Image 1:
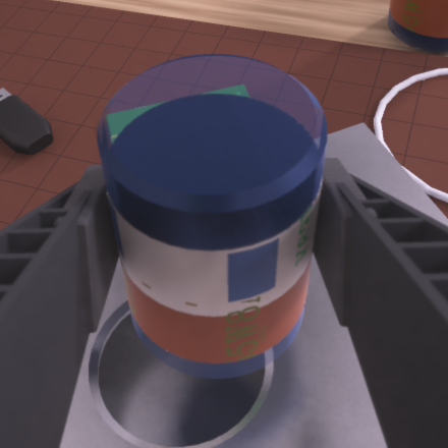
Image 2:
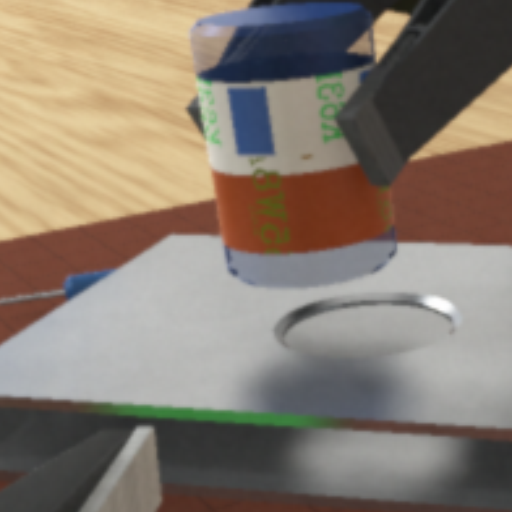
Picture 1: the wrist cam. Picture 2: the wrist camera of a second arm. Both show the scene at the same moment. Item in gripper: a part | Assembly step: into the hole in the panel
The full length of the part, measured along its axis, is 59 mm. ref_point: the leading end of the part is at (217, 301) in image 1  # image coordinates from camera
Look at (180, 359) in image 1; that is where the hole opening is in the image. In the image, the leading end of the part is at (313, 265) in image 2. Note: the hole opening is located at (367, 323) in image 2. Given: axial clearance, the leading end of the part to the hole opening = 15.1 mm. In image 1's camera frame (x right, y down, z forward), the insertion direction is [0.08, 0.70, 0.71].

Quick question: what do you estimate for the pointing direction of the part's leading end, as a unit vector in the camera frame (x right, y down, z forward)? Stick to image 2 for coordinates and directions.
[0.07, 0.92, 0.39]
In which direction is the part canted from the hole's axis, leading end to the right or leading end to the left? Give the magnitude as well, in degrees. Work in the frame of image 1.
left, 2°
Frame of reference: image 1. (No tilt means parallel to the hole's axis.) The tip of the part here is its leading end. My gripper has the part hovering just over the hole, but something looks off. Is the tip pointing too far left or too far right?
Too far left.
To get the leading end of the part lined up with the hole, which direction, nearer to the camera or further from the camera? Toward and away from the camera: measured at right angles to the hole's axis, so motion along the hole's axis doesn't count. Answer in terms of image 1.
nearer
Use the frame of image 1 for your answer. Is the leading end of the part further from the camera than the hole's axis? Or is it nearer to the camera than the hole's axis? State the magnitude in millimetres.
further, 5 mm
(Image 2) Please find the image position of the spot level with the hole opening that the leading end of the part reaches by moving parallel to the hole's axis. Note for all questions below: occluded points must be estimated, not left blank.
(319, 324)
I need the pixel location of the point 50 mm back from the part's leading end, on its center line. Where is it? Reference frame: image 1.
(212, 152)
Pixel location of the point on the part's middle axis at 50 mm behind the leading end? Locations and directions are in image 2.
(285, 53)
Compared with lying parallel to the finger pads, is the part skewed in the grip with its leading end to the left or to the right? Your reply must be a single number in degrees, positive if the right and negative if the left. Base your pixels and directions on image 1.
0
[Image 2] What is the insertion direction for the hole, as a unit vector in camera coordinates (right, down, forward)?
[0.04, 0.91, 0.41]
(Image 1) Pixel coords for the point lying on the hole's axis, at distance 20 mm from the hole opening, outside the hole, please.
(171, 315)
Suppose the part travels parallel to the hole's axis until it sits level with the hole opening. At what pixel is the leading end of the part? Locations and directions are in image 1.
(220, 334)
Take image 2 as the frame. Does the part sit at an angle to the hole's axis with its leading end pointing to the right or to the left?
right
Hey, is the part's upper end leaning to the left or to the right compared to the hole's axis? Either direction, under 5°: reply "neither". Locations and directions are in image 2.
neither
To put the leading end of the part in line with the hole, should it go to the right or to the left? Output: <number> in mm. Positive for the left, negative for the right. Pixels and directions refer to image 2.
-12
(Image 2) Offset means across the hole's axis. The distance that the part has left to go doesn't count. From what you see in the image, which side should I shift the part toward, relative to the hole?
The right
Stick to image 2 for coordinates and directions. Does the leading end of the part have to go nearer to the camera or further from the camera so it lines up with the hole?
nearer
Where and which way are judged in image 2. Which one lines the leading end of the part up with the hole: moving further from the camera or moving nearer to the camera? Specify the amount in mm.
nearer, 2 mm
